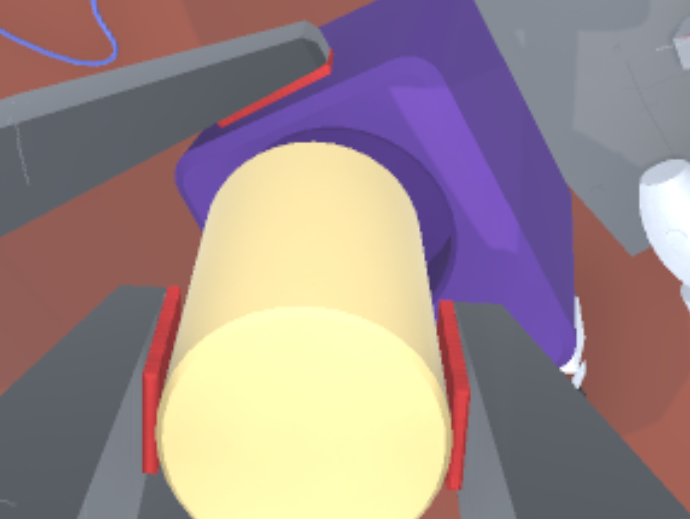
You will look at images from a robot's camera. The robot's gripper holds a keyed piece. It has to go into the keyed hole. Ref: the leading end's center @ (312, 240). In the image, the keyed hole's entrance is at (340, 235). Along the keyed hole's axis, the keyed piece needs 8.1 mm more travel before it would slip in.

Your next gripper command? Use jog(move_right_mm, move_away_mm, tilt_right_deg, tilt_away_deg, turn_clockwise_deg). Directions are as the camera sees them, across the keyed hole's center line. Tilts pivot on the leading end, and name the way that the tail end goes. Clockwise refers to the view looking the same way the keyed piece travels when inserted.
jog(3.7, 1.6, -9, 5, -9)
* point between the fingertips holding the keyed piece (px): (308, 337)
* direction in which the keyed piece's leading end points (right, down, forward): [0.04, -0.28, 0.96]
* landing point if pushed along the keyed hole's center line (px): (322, 218)
